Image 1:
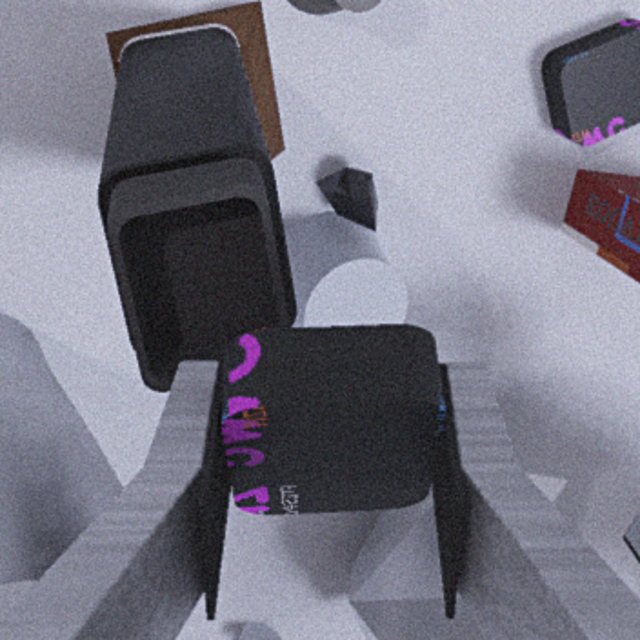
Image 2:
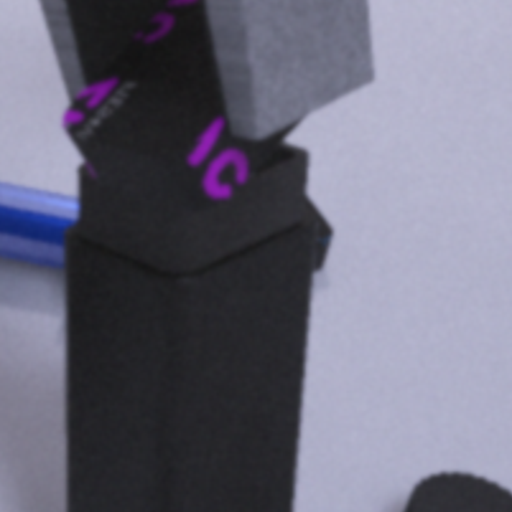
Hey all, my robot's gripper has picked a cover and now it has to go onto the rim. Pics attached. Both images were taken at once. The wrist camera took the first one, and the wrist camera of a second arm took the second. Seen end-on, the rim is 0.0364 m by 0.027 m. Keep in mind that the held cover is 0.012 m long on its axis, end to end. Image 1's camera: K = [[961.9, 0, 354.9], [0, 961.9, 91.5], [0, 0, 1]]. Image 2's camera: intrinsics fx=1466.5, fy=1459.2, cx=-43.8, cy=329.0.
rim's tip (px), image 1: (203, 290)
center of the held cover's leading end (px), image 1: (330, 389)
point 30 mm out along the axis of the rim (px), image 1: (211, 392)
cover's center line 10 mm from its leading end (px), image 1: (332, 450)
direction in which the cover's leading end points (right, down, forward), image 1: [-0.06, -0.73, 0.68]
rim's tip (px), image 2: (193, 160)
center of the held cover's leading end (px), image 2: (226, 110)
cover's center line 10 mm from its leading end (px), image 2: (200, 64)
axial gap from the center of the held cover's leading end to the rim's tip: 17 mm
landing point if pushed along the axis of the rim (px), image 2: (221, 210)
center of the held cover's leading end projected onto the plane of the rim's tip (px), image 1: (314, 332)
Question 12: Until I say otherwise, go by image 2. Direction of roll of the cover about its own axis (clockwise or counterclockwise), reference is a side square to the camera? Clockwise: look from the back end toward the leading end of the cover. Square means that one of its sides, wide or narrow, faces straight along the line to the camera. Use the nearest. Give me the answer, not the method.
counterclockwise
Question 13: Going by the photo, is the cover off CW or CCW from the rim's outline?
It's off 5° CW.
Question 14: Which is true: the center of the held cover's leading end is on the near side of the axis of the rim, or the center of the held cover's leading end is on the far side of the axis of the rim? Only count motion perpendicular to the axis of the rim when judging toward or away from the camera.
near side
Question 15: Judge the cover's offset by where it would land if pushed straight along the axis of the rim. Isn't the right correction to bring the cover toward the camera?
No
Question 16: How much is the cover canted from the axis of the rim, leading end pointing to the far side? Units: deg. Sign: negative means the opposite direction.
17
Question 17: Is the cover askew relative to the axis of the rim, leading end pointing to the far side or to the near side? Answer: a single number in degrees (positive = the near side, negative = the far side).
-17
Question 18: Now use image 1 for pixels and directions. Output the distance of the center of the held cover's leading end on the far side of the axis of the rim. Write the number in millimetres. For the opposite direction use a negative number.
13
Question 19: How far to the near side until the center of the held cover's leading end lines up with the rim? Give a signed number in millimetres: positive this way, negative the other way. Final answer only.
13
